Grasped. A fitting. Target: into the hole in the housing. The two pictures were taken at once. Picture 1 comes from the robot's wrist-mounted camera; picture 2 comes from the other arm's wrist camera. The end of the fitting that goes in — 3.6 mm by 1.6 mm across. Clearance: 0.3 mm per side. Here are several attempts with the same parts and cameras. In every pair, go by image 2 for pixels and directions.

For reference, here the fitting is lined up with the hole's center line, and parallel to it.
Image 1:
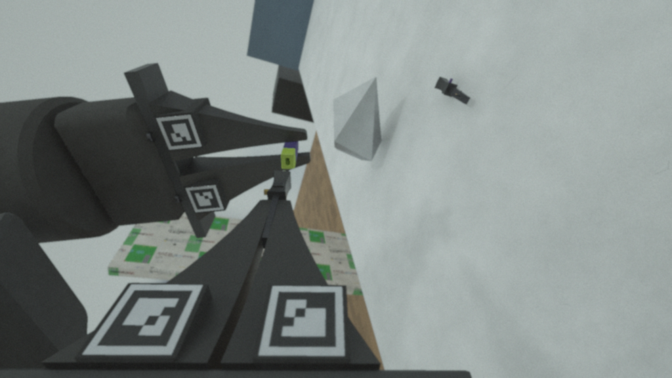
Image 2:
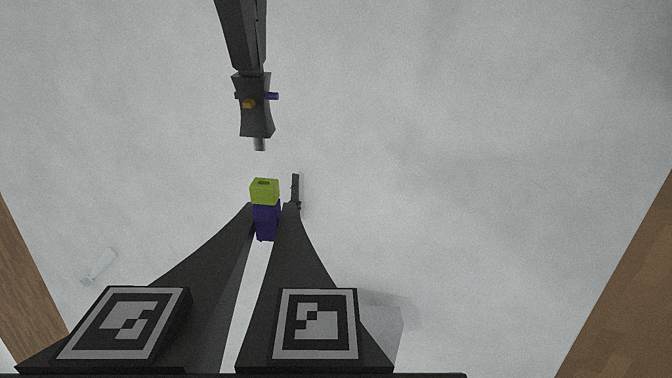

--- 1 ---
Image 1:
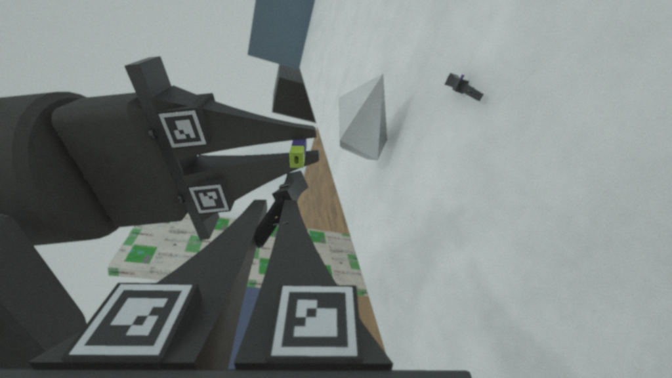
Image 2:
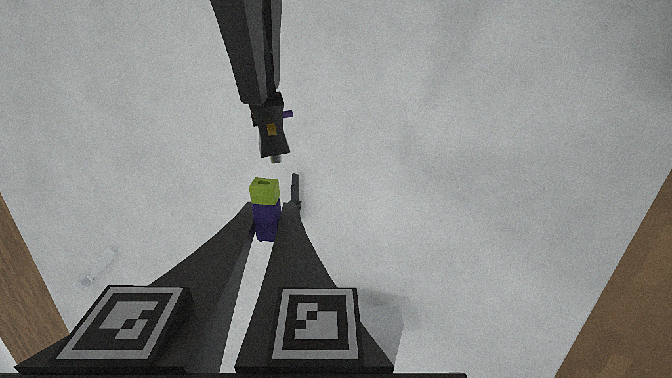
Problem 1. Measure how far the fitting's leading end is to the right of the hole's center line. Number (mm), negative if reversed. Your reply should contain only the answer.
4.5
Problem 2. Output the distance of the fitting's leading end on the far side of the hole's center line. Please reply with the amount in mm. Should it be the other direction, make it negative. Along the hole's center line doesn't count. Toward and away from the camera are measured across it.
1.5
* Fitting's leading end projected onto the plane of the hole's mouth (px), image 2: [278, 178]
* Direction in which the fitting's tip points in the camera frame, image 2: [-0.01, 0.68, 0.73]
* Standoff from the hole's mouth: 6.3 mm

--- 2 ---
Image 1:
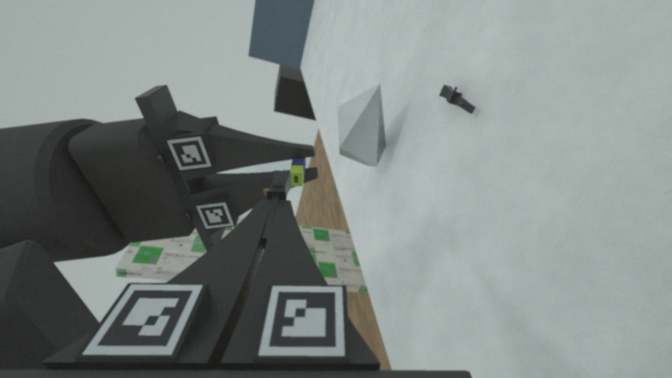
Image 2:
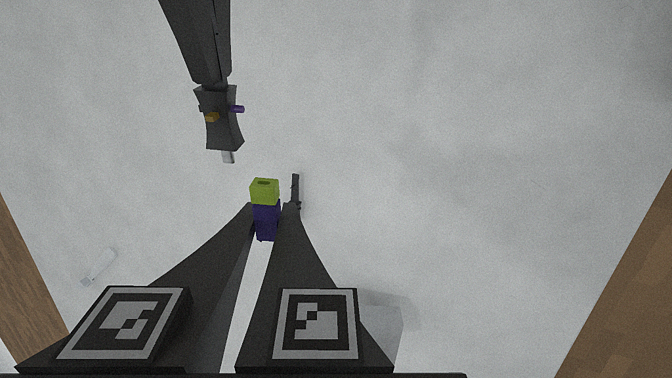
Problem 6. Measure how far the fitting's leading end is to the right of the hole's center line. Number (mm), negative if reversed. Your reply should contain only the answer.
-9.2
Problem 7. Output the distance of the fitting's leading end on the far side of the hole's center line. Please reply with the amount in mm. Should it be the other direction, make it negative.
-0.1
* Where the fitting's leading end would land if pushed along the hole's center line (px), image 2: [233, 186]
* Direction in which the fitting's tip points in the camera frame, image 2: [-0.04, 0.83, 0.56]
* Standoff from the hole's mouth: 8.6 mm

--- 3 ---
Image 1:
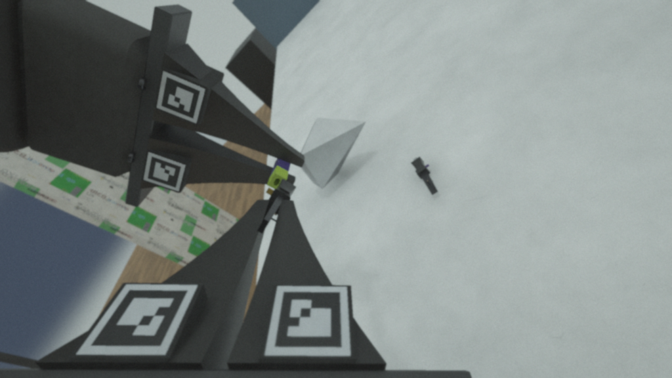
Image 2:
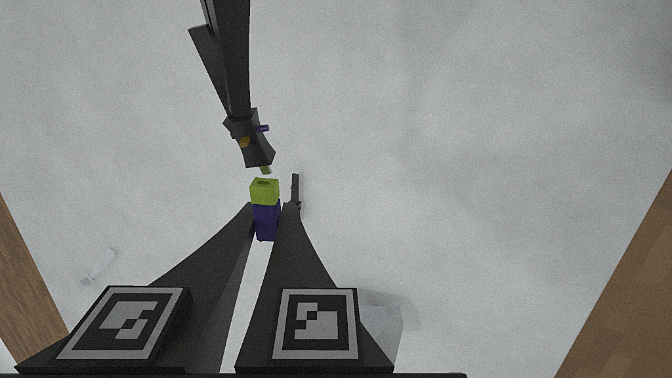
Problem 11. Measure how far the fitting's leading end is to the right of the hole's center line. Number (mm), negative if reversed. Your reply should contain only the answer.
1.4
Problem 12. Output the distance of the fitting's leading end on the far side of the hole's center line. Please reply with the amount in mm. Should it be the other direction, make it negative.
4.6
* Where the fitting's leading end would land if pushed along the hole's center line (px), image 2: [267, 174]
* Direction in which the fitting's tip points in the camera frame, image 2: [0.21, 0.72, 0.66]
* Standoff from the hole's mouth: 0.6 mm

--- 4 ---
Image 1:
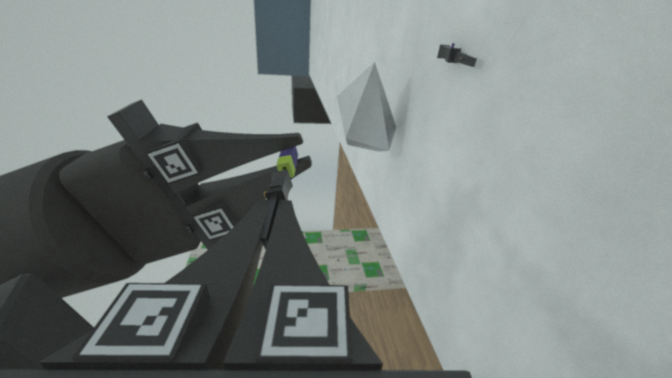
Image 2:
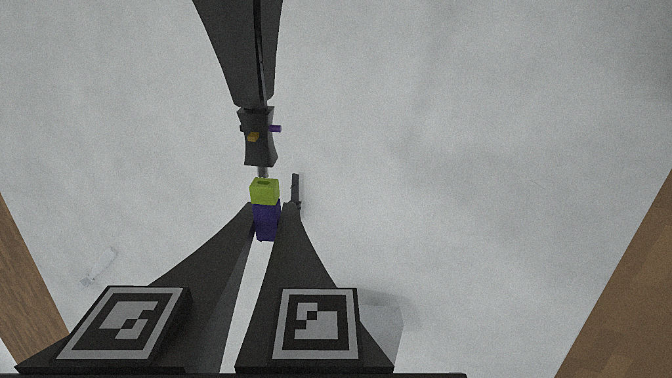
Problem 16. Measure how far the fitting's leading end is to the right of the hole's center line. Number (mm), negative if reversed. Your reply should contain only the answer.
0.0
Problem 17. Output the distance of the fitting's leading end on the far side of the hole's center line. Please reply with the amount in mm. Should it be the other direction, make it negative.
-0.1
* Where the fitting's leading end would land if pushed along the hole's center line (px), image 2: [263, 182]
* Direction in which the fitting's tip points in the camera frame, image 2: [-0.04, 0.83, 0.56]
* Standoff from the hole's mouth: 2.3 mm

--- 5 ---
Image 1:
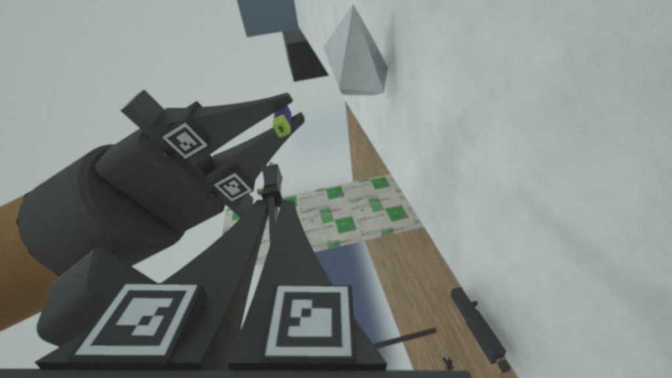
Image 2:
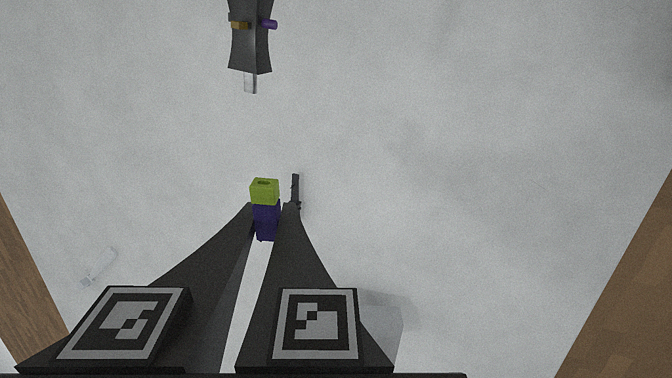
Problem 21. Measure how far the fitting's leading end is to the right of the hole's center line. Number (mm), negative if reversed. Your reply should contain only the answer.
-0.8
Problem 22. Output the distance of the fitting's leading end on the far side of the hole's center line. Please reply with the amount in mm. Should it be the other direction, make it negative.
-2.0
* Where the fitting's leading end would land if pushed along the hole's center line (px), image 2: [261, 186]
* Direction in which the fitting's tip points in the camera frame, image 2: [-0.14, 0.86, 0.50]
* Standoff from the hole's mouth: 28.9 mm
